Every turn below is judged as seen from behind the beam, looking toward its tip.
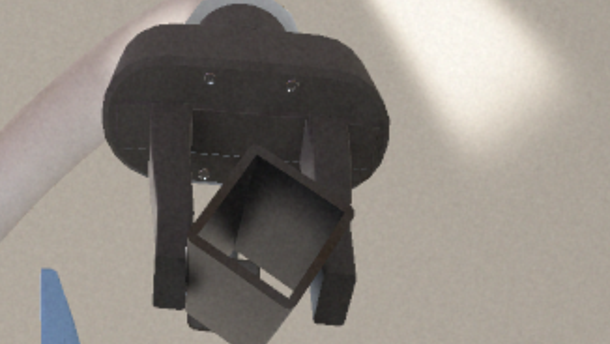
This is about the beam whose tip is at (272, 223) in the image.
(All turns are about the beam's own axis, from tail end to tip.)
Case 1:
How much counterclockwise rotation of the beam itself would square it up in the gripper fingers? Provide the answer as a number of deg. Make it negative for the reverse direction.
-30
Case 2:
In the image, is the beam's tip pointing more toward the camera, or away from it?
Toward
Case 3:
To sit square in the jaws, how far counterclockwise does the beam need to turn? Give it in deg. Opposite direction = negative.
-30
